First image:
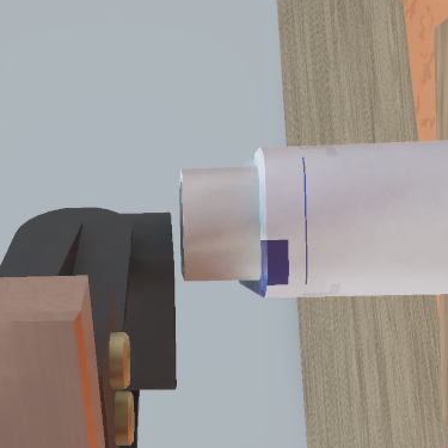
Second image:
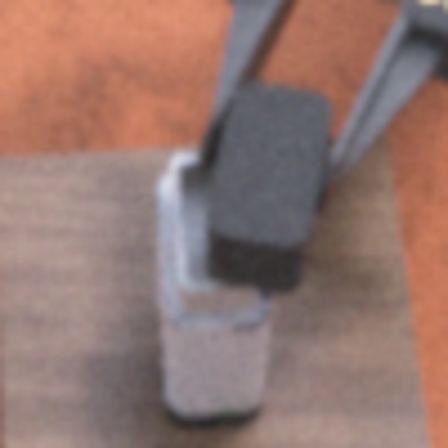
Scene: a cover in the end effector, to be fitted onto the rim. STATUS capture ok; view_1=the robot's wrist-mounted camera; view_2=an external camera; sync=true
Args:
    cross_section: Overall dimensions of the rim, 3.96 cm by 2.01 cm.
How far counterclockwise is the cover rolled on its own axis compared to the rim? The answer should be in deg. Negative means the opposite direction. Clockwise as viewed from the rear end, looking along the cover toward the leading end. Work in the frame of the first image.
-16

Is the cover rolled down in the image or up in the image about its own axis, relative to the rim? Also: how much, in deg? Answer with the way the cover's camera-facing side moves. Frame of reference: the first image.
down, 16 degrees

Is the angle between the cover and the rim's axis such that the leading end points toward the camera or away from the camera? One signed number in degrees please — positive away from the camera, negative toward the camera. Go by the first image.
1

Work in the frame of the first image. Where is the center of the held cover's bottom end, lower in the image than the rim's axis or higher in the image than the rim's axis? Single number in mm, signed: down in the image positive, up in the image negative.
13.1

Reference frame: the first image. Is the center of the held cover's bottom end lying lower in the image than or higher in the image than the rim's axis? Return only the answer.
lower

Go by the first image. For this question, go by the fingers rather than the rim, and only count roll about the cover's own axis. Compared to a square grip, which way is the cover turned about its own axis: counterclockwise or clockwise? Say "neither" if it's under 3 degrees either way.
counterclockwise

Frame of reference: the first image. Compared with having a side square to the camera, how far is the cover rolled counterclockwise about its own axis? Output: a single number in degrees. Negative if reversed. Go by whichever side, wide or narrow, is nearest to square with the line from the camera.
-20
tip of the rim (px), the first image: [181, 227]
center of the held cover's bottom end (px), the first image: [173, 291]
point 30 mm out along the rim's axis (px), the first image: [37, 231]
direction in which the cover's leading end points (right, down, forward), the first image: [1.00, -0.02, -0.08]
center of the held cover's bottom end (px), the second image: [266, 213]
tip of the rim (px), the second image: [215, 220]
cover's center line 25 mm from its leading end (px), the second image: [270, 162]
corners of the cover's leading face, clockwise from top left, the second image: [234, 131], [331, 148], [300, 299], [200, 281]
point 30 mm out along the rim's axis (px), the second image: [217, 160]
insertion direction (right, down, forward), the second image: [0.00, 0.50, 0.87]
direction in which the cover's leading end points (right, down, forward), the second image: [0.01, 0.51, 0.86]
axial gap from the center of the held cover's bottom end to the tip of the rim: 2.0 mm
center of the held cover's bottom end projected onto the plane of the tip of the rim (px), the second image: [266, 217]
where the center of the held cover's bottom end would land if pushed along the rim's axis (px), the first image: [183, 291]

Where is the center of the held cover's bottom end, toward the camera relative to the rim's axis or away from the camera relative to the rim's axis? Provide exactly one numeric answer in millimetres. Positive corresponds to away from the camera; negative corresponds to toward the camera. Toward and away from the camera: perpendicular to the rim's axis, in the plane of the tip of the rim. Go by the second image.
1.7

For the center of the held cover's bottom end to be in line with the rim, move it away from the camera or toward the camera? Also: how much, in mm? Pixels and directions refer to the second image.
toward, 1.7 mm

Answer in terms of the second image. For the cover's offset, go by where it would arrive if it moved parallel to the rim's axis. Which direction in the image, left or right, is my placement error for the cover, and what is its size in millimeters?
Right, 13.0 mm

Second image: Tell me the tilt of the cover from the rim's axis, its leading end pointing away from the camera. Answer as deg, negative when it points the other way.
0

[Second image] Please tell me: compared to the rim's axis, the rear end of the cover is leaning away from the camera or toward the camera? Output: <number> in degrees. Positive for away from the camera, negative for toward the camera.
0
